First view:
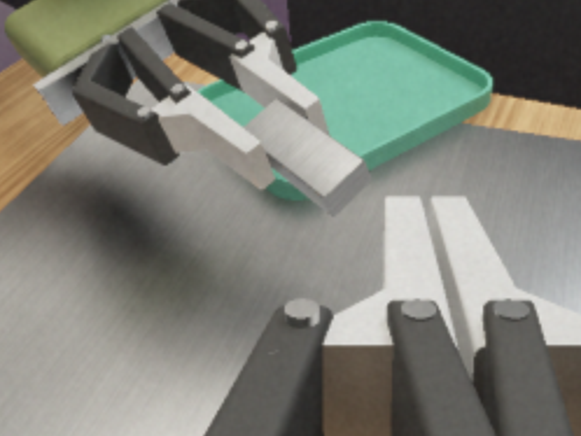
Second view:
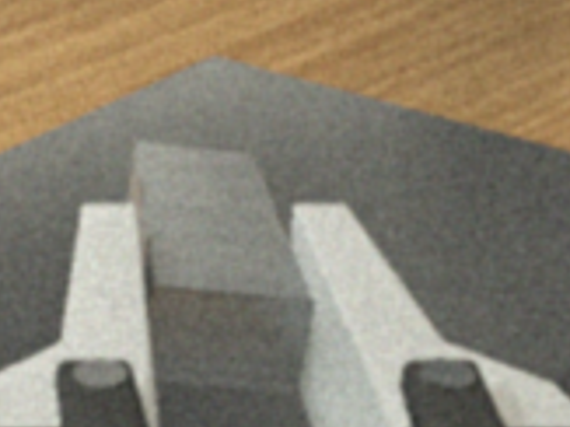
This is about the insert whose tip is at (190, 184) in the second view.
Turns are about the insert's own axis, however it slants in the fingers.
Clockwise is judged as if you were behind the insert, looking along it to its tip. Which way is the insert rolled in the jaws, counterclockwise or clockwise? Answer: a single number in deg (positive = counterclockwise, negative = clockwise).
-6
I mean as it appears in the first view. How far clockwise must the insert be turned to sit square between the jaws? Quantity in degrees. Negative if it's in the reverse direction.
6
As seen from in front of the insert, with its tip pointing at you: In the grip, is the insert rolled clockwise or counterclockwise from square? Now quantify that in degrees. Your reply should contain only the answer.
Counterclockwise, 6°
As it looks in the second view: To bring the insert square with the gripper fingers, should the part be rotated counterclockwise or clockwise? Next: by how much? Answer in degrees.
Counterclockwise, 6°
